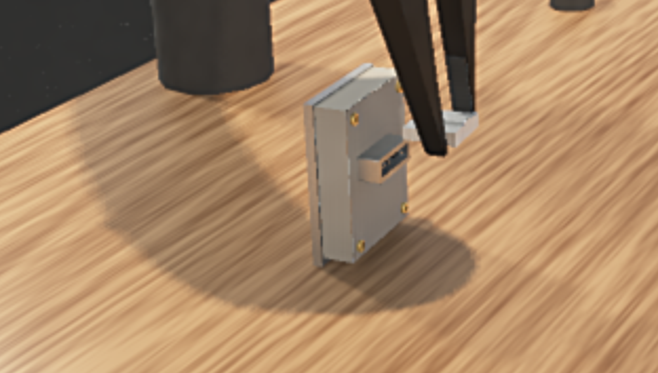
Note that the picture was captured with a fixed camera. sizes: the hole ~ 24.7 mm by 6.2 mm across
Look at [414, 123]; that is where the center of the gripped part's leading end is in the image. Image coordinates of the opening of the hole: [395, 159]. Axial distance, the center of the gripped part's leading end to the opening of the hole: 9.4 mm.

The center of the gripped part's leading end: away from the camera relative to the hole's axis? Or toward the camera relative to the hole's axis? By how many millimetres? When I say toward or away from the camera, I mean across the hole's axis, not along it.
8 mm toward
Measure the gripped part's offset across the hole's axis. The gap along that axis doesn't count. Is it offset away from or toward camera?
Toward
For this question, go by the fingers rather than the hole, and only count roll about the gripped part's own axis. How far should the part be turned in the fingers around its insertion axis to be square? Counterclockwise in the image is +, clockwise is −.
14°
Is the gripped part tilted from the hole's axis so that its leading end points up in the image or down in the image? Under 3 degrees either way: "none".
none
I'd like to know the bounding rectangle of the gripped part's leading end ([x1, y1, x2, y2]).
[402, 107, 425, 139]
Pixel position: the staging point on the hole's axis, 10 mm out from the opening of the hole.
[417, 163]
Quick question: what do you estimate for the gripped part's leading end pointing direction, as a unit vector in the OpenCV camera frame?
[-0.88, -0.12, 0.47]
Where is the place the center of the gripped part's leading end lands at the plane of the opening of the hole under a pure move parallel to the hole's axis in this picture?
[392, 120]
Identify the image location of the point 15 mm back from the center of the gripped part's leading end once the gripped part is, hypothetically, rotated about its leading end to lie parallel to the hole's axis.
[448, 128]
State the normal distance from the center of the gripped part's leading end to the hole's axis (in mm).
17
